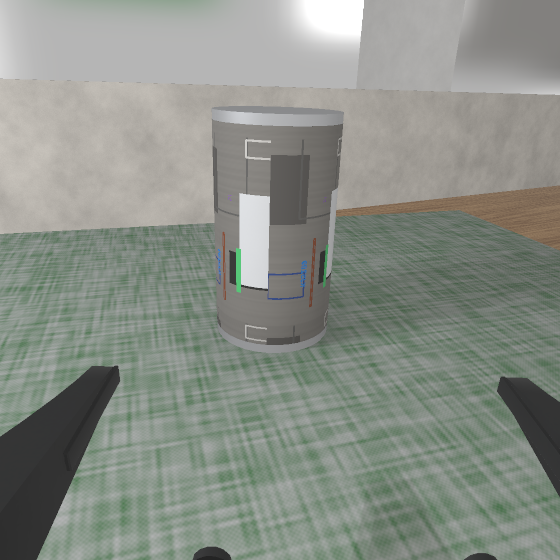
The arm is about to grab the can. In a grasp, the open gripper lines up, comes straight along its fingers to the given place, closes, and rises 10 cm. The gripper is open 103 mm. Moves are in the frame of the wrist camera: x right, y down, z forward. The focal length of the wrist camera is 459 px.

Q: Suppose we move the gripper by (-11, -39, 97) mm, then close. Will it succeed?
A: No.

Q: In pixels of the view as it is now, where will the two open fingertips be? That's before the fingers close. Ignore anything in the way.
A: (167, 251) and (380, 257)
